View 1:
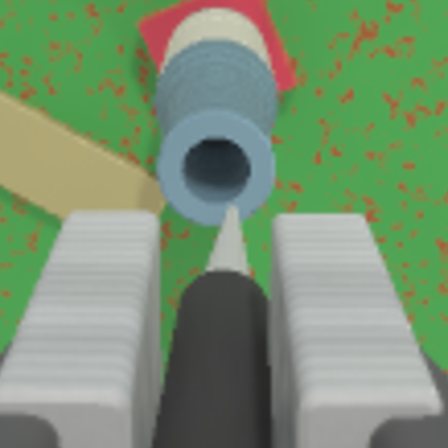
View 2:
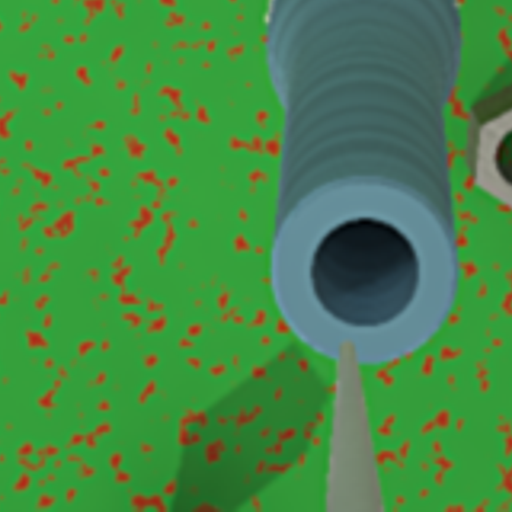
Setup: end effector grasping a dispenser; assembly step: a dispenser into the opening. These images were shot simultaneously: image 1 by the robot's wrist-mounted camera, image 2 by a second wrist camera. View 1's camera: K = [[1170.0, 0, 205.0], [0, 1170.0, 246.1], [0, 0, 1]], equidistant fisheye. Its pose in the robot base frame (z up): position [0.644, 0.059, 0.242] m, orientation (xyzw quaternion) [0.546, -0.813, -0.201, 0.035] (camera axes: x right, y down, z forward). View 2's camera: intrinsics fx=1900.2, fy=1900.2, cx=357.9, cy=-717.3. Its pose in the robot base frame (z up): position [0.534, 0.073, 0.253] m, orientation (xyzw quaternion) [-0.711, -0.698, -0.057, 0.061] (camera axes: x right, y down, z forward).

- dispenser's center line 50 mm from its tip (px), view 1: (216, 398)
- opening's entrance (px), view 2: (365, 272)
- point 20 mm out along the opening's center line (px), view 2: (365, 423)
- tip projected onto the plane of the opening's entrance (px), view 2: (348, 249)
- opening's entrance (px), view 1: (216, 170)
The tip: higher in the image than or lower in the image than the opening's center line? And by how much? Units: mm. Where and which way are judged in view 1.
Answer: lower, 1.1 mm
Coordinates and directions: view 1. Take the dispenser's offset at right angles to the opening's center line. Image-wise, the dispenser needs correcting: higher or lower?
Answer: Higher
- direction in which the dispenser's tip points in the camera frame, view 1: [0.05, -0.31, 0.95]
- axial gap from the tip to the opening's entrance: 13.9 mm
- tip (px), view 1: (232, 210)
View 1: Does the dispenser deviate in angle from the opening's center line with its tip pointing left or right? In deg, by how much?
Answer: right, 2°
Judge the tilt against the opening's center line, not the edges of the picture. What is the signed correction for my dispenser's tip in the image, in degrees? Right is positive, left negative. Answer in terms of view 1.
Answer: -2°
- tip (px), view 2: (347, 348)
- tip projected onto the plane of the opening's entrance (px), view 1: (231, 179)
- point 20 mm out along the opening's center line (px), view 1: (215, 215)
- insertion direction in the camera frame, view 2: [0.00, 0.00, 1.00]
